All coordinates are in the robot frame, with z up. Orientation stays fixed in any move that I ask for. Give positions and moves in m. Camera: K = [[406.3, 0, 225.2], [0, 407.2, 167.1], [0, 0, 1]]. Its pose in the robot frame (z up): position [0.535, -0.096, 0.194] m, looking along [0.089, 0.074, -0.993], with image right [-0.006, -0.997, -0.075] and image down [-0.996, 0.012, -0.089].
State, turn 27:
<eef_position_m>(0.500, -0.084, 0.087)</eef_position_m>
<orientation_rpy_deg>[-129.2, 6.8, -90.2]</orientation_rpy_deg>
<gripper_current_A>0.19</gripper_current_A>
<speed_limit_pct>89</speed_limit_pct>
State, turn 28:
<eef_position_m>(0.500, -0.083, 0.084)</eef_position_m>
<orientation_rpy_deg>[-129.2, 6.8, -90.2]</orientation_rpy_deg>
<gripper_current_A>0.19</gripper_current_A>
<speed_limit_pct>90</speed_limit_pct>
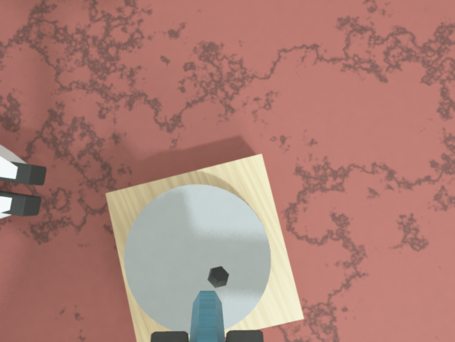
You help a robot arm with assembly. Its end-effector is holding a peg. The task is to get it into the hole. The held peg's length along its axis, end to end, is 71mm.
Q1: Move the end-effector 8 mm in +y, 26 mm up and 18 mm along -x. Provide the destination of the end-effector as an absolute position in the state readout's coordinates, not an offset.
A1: (0.482, -0.075, 0.110)
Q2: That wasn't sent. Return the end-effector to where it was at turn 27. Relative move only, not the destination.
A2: (0.000, -0.001, 0.003)
